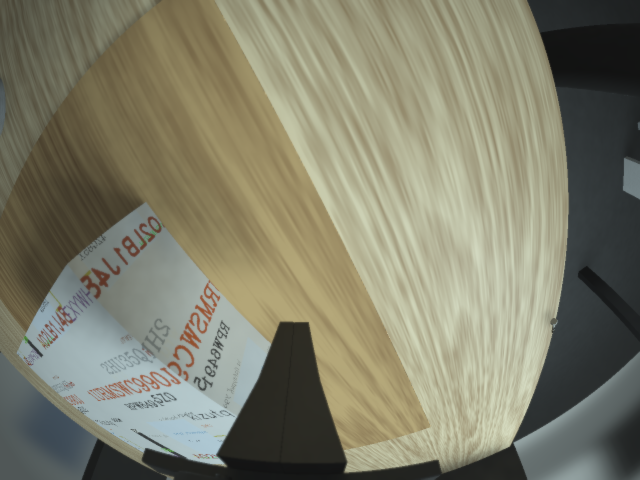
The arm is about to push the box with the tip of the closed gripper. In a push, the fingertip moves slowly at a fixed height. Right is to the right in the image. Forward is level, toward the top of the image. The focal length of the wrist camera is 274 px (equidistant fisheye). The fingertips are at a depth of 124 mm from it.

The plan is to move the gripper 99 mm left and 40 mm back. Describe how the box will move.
It slides, and turns counterclockwise by about 5° (seen from above).

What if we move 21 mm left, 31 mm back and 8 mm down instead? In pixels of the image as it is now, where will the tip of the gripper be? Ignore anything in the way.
(263, 357)

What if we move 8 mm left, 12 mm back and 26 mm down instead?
(285, 313)

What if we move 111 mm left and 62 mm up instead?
(57, 397)

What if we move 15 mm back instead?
(297, 352)

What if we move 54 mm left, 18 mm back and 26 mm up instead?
(186, 387)

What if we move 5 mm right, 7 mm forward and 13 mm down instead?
(307, 302)

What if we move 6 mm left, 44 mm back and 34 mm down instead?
(292, 339)
